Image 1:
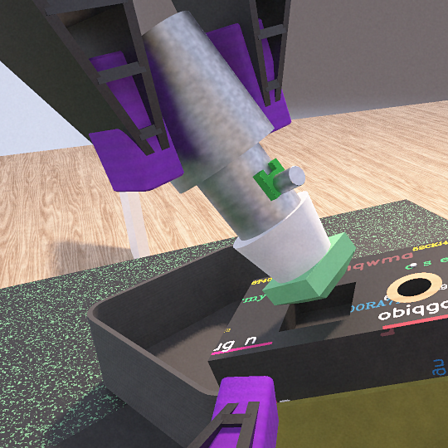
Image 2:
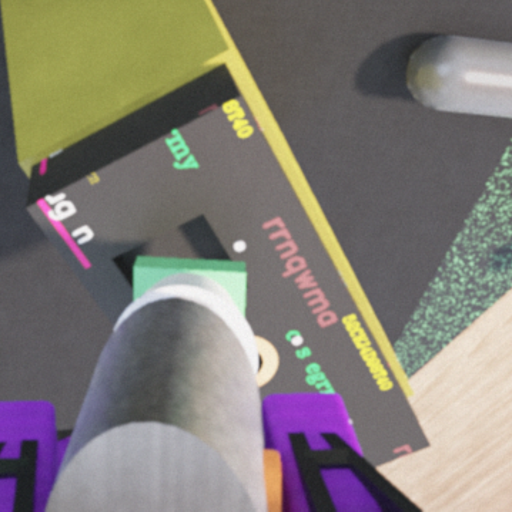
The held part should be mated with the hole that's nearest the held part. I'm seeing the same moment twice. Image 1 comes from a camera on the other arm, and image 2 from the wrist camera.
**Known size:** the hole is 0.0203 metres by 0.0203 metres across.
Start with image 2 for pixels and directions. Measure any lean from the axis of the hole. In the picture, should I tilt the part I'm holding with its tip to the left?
Yes

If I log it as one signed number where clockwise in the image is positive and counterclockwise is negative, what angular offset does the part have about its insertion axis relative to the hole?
29°

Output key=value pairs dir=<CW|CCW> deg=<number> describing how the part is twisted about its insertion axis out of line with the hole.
dir=CW deg=29

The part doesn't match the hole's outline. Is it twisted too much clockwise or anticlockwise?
clockwise

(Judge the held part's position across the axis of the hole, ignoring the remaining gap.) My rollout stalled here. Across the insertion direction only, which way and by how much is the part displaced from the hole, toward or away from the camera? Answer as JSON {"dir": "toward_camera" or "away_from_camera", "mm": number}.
{"dir": "away_from_camera", "mm": 2.9}

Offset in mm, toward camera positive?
-2.9 mm

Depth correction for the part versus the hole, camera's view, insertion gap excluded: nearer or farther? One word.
nearer

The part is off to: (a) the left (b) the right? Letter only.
b

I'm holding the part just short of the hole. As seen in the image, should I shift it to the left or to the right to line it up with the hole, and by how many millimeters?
To the left, 1.0 mm

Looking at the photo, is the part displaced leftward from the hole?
No

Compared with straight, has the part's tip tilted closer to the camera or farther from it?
Farther from the camera.

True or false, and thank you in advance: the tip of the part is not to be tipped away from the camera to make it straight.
True
